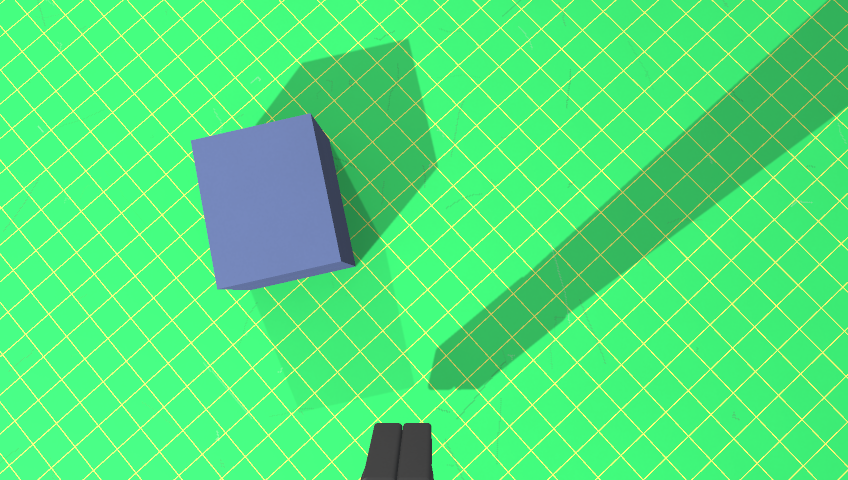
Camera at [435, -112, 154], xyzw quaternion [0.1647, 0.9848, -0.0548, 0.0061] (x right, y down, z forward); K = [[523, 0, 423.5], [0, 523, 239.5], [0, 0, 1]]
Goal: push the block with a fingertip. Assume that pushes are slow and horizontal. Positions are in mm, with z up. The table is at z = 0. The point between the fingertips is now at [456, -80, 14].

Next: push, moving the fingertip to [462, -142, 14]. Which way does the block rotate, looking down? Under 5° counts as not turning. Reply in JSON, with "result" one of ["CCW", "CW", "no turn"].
{"result": "CCW"}
